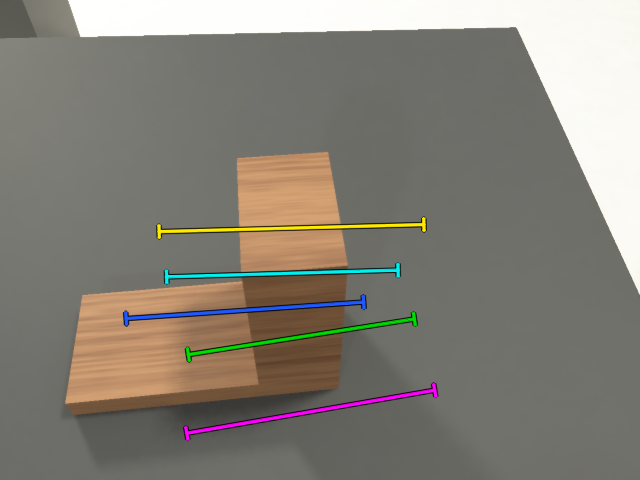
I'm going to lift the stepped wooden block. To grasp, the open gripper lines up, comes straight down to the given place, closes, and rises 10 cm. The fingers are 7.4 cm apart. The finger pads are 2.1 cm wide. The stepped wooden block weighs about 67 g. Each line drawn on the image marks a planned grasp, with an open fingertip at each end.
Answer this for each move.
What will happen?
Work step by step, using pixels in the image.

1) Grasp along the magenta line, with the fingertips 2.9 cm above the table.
Open fingertips: (186, 433) and (434, 390)
Way in: clear.
Between the pads: nothing. They close 0.8 cm to the side of it.
Answer: The fingers miss it, and close on air.
